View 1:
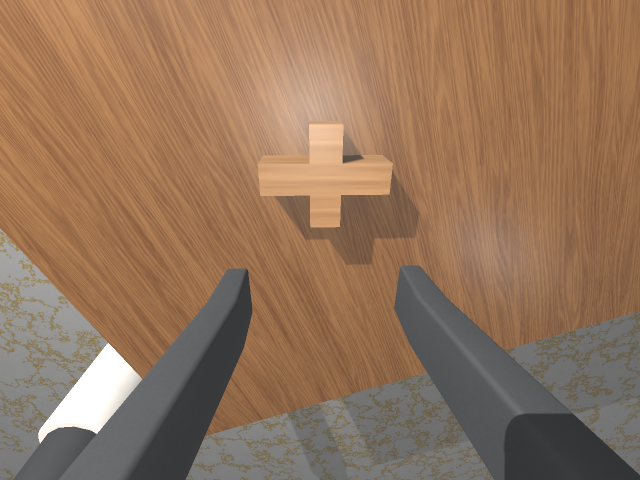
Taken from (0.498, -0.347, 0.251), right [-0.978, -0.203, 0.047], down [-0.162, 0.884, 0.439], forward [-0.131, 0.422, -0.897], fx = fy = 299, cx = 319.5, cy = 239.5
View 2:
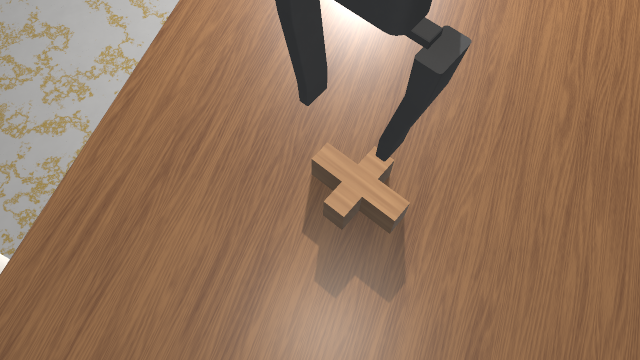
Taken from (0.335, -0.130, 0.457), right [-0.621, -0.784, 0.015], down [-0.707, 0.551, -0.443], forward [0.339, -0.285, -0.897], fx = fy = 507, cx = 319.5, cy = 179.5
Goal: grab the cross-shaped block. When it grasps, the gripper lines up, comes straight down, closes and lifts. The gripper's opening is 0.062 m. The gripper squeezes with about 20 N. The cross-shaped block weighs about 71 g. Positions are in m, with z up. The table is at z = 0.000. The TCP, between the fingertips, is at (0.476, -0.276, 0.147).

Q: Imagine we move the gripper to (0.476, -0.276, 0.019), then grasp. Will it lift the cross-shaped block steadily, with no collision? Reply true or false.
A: false

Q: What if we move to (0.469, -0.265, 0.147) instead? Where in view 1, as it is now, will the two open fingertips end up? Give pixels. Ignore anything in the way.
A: (264, 313) and (404, 310)

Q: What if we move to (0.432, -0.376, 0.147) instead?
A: (437, 36) and (636, 39)

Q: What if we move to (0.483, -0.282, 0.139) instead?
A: (238, 265) and (380, 263)
